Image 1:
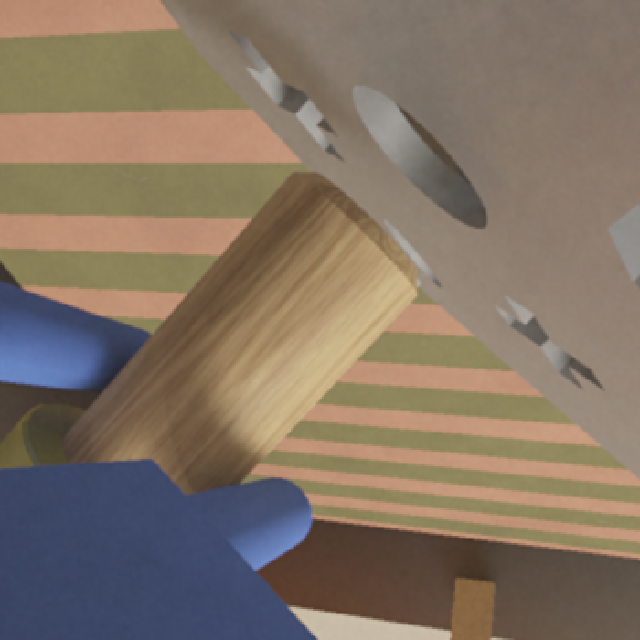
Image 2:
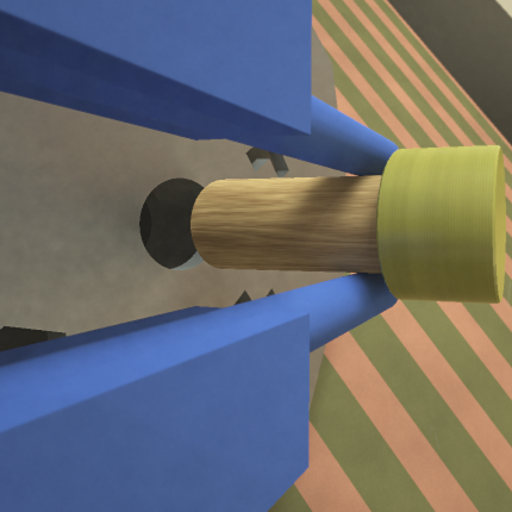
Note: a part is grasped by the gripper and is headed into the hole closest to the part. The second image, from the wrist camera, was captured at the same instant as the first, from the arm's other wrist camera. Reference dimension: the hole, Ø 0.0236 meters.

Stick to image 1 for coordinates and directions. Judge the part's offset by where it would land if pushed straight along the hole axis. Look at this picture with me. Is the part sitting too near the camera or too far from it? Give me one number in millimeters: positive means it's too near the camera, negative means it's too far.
-1 mm
